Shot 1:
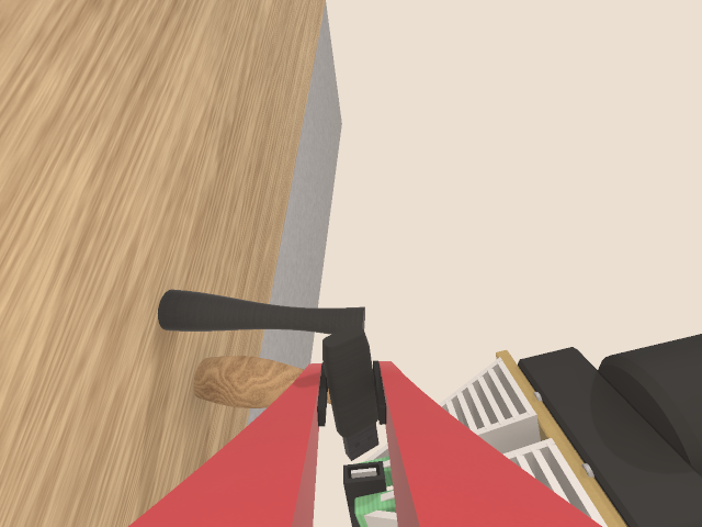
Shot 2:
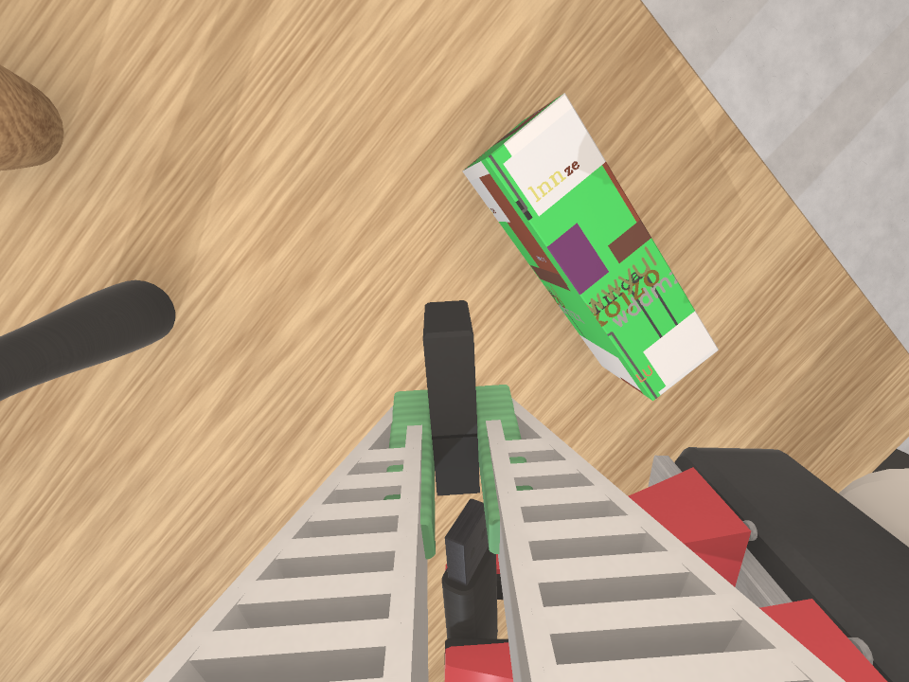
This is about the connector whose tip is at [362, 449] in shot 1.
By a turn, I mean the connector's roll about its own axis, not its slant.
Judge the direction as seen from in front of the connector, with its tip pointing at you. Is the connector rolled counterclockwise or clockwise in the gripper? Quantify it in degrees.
Clockwise, 29°

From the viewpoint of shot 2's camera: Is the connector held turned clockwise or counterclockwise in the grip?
Clockwise

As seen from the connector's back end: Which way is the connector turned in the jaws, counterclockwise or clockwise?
Counterclockwise
